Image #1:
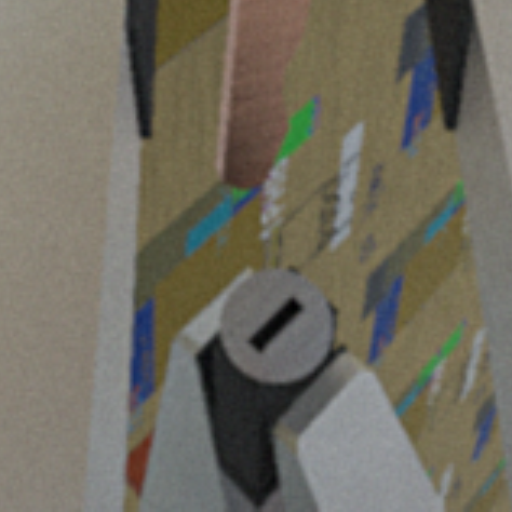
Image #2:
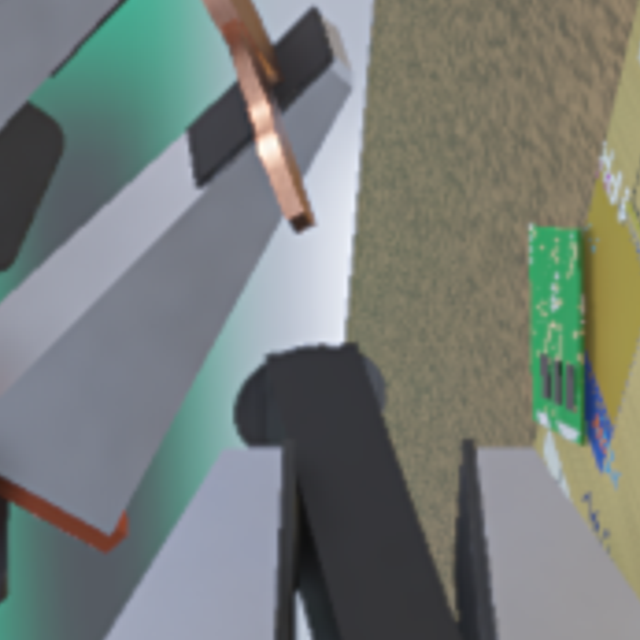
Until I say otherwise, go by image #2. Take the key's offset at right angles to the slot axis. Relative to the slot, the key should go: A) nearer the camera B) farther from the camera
A
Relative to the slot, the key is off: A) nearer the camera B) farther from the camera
B
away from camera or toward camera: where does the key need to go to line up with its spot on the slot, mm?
toward camera, 1.1 mm
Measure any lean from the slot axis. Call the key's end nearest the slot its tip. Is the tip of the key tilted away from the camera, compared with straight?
Yes
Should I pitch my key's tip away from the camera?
No.
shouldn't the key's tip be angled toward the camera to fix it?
yes
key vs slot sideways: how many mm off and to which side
4.2 mm, right
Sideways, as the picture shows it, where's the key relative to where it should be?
Too far right
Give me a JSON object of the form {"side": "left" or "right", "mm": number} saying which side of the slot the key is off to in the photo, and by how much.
{"side": "right", "mm": 4.2}
